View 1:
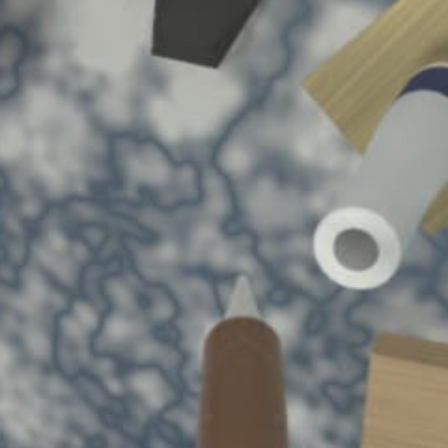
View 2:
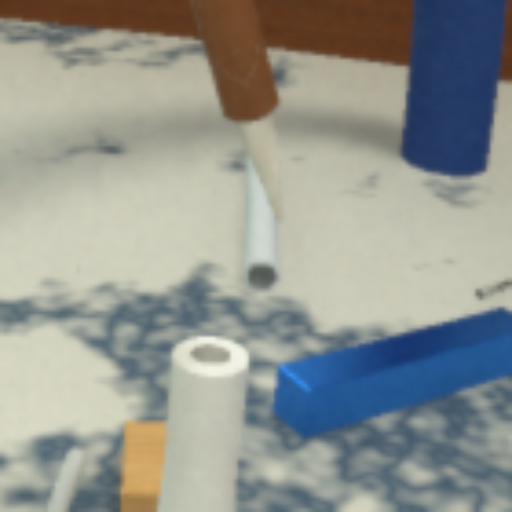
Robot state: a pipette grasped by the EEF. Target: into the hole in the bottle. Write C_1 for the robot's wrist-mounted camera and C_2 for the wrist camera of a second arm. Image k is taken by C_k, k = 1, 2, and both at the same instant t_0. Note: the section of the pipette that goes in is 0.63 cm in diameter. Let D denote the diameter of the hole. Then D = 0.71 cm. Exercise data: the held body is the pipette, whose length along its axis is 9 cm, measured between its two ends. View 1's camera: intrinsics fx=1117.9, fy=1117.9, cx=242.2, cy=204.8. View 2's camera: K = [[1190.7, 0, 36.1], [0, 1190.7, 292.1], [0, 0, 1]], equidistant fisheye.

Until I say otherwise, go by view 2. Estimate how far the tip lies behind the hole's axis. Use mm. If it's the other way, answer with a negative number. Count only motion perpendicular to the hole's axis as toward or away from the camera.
-5
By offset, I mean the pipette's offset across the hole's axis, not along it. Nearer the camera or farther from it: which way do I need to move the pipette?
Farther from it.
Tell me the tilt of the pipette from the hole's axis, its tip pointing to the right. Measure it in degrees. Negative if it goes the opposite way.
18
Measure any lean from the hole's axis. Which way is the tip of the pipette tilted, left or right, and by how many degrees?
Right, 18 degrees
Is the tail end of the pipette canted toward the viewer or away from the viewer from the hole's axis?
toward
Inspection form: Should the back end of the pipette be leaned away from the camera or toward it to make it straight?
The back end should be leaned 5° away from the camera.
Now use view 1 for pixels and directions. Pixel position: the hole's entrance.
(355,249)
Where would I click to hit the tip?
(242,279)
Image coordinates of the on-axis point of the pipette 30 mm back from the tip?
(242,397)
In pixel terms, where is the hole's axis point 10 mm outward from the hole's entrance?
(339,276)
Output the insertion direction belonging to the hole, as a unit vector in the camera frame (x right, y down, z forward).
[0.32, -0.35, 0.88]
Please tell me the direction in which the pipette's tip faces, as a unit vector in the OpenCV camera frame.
[0.00, -0.35, 0.94]
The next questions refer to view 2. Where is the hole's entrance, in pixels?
(210,354)
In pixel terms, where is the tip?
(281,221)
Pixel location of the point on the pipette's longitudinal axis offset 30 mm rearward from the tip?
(234,46)
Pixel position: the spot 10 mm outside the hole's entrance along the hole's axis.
(215,302)
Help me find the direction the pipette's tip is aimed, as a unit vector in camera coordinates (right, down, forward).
[0.31, 0.84, 0.44]
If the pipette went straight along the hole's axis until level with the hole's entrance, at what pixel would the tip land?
(265,374)
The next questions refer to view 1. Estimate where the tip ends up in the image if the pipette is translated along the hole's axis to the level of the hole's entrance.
(301,203)
